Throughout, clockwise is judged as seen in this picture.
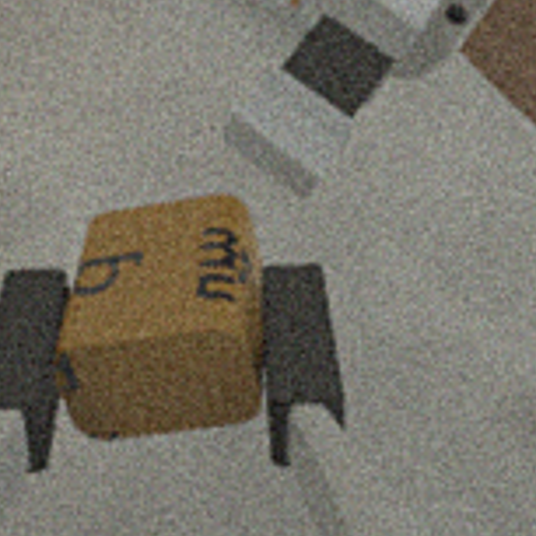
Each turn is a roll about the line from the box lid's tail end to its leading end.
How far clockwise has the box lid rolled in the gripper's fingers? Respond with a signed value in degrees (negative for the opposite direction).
-13

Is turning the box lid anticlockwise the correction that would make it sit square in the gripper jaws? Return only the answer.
no
